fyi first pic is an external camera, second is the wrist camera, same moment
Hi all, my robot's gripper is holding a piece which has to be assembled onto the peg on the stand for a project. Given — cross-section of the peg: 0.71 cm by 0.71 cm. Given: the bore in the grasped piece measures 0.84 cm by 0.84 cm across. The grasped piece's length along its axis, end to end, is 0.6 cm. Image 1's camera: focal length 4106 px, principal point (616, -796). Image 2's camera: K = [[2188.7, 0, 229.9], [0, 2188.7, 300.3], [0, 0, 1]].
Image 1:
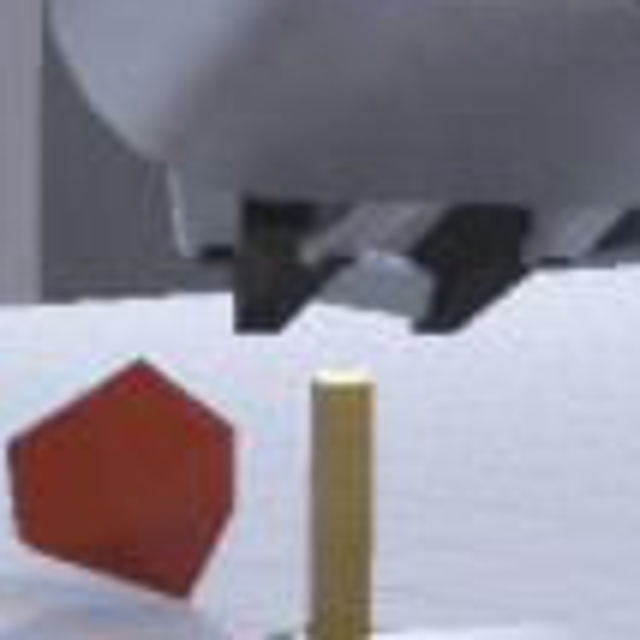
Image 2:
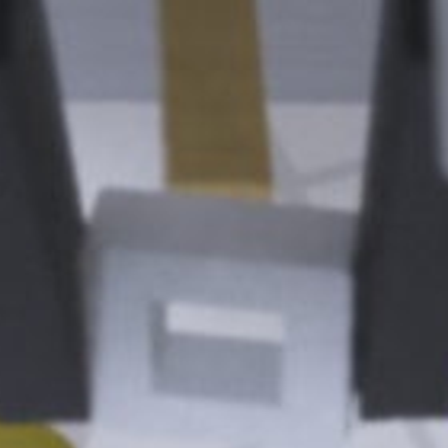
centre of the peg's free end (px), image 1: (343, 376)
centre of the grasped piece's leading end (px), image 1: (348, 301)
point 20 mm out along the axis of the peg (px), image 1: (345, 220)
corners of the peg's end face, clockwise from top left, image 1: (311, 372), (364, 370), (375, 380), (321, 382)
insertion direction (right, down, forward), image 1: [-0.01, 1.00, -0.09]
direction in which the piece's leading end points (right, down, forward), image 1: [-0.21, 0.97, -0.16]
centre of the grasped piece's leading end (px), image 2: (230, 290)
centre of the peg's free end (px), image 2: (219, 223)
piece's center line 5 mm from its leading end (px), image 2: (218, 346)
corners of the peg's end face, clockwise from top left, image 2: (168, 184), (274, 184), (267, 261), (165, 261)
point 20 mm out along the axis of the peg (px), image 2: (233, 440)
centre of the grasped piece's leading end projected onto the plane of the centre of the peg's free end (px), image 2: (223, 186)
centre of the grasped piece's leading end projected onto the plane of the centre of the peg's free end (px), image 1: (347, 381)

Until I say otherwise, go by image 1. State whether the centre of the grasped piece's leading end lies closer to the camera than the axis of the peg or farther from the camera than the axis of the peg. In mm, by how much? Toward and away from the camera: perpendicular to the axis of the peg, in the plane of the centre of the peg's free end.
closer, 3.4 mm

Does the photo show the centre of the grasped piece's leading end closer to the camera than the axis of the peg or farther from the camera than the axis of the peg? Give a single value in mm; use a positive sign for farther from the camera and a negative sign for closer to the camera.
-3.4

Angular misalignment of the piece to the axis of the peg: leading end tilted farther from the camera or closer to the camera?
closer

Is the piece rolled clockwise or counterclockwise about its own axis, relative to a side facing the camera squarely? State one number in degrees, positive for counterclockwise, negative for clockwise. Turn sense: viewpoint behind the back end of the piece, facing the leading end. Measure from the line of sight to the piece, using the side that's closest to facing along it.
+16.7

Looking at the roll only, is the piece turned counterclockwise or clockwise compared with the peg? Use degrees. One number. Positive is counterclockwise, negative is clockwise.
+3.7

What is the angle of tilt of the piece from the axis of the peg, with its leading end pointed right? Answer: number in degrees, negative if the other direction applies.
-11.4

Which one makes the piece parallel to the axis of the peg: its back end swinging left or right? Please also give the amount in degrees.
left, 11.4°
